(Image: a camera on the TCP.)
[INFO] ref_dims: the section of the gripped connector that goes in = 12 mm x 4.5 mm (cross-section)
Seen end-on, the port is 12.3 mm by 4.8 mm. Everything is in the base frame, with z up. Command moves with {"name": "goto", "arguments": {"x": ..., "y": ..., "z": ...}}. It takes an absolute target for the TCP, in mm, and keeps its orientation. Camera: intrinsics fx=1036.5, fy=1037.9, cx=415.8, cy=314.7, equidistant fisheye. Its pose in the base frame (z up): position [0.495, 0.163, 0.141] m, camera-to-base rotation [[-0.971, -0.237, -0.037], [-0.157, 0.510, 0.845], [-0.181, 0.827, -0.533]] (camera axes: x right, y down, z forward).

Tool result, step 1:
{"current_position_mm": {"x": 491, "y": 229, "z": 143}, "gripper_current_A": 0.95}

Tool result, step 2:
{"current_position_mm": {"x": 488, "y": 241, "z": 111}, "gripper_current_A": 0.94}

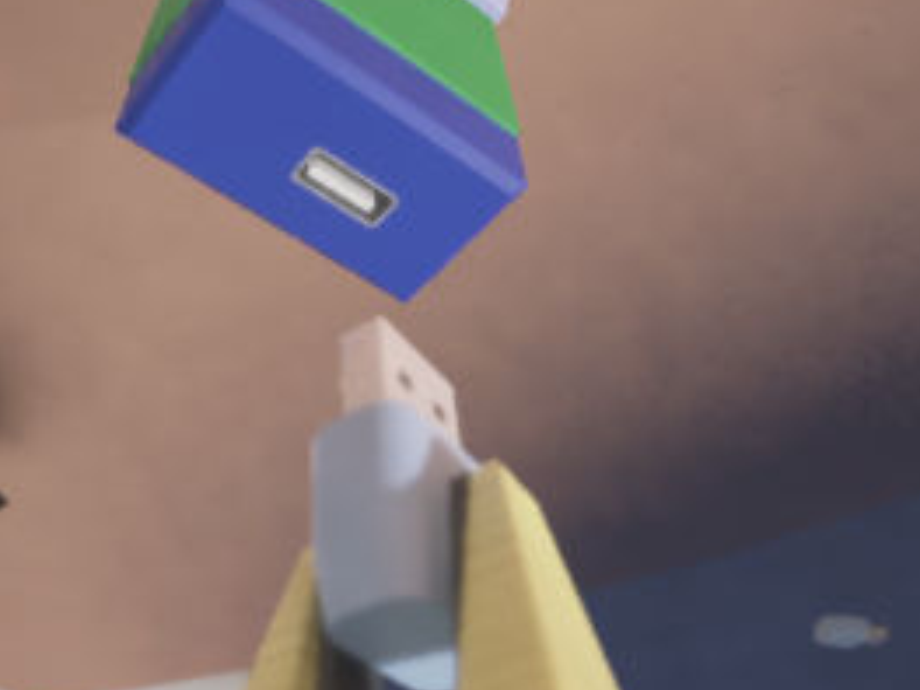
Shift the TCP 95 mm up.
{"name": "goto", "arguments": {"x": 488, "y": 241, "z": 206}}
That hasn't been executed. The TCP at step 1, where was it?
{"x": 491, "y": 229, "z": 143}
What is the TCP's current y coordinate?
241
